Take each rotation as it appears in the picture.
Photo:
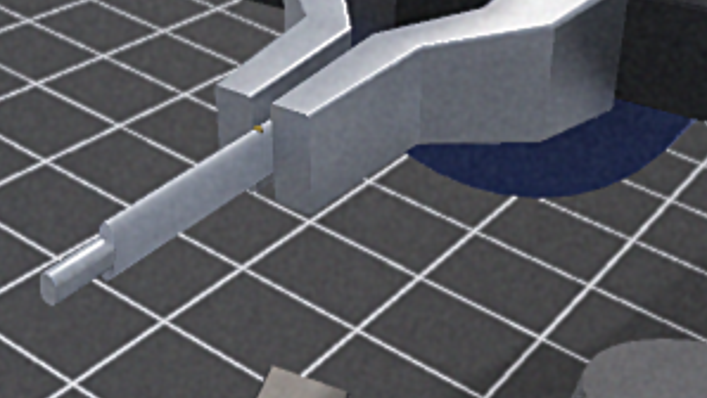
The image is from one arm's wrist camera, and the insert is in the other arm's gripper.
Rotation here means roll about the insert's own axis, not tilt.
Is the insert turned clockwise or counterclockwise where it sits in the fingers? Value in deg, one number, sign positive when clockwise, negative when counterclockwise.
+8
